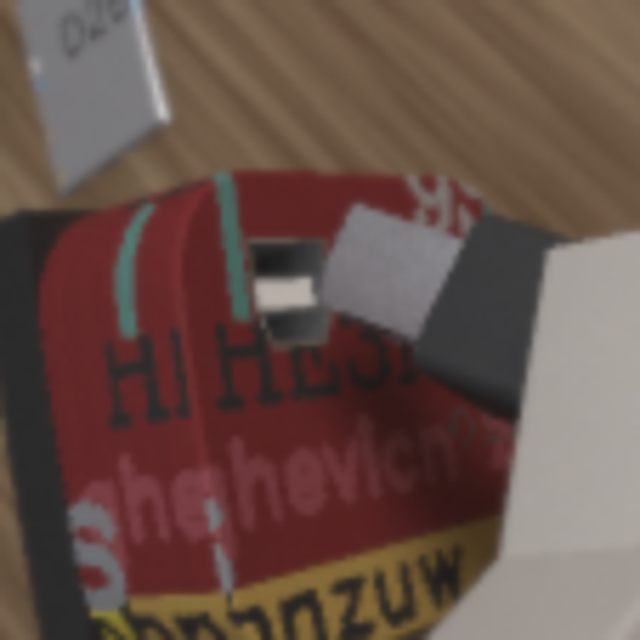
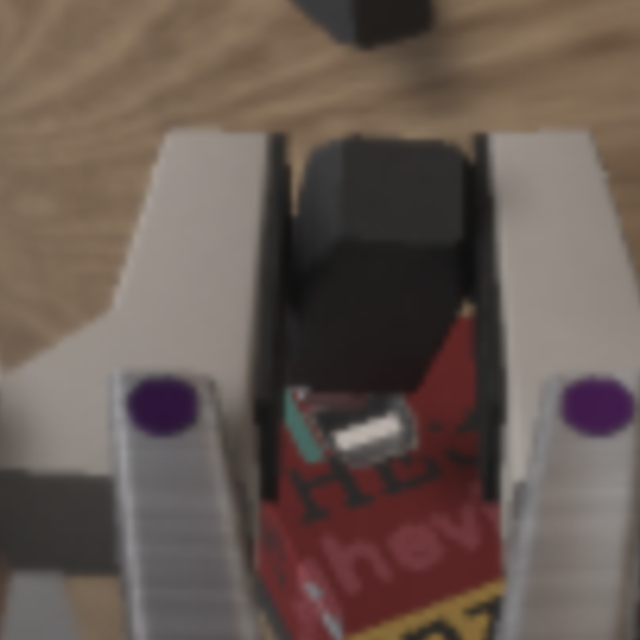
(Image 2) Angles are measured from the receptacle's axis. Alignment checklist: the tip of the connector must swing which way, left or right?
right

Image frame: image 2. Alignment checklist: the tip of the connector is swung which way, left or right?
left

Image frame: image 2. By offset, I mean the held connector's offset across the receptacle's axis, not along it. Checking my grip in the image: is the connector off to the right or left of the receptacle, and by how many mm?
Left, 3 mm

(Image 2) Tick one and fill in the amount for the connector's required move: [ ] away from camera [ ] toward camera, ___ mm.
Away from camera, 1 mm

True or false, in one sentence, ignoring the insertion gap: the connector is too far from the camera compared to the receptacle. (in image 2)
False, it is not too far from the camera.

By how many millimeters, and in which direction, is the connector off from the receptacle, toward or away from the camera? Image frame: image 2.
1 mm toward the camera

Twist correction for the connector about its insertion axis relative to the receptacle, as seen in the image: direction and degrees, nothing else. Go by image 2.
counterclockwise 24°

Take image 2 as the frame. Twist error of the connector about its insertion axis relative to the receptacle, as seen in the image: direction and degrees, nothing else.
clockwise 24°

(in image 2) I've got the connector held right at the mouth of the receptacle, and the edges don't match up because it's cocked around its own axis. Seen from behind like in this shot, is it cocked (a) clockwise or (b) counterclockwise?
a

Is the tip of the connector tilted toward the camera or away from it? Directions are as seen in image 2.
away

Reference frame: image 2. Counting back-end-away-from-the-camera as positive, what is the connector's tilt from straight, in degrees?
-24 degrees

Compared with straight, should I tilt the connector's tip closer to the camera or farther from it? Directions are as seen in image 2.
Closer to the camera.
